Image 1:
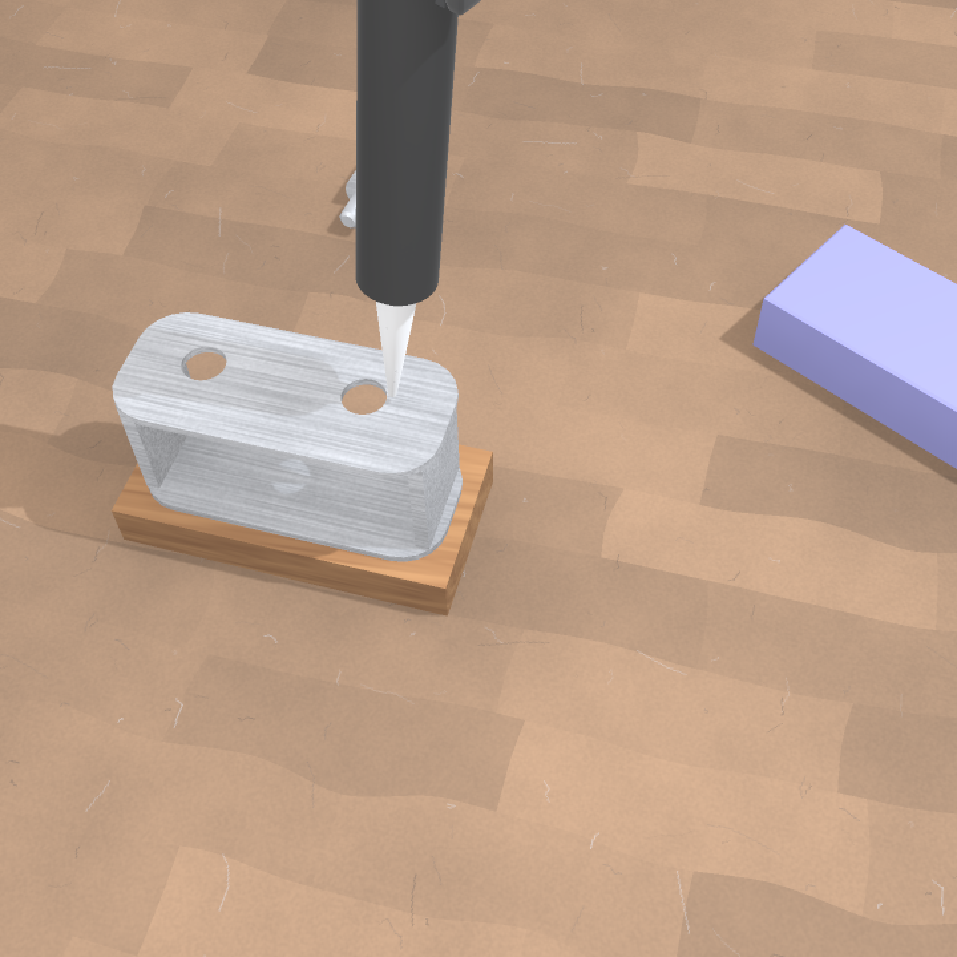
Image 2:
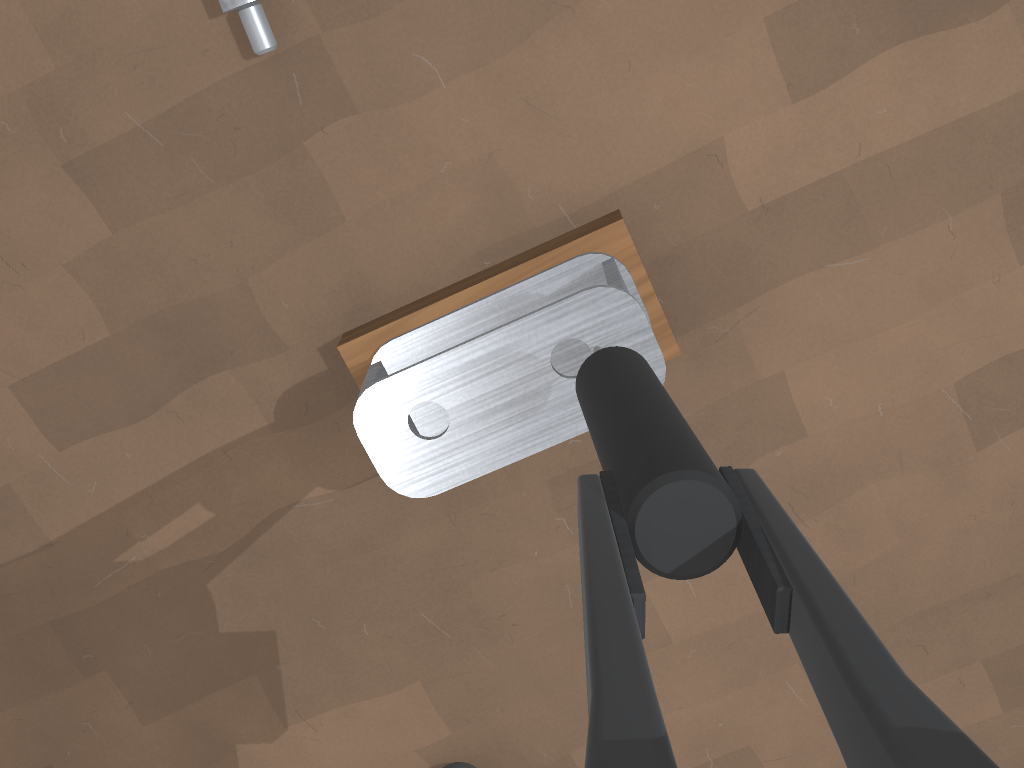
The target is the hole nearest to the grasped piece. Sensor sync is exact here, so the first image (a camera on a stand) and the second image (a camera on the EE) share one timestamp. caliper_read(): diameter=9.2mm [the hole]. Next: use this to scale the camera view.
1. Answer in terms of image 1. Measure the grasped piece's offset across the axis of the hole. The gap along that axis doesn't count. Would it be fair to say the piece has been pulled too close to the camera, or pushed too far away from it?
pulled
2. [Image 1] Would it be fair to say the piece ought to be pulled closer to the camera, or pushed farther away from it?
pushed
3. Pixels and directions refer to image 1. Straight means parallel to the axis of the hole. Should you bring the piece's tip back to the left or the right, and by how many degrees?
The right, 6°
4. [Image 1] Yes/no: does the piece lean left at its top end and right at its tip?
no
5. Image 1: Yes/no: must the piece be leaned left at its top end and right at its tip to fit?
yes
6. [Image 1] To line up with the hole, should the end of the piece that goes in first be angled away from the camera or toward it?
away
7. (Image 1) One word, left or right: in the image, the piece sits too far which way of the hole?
right
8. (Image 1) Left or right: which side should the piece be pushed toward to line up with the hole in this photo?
left
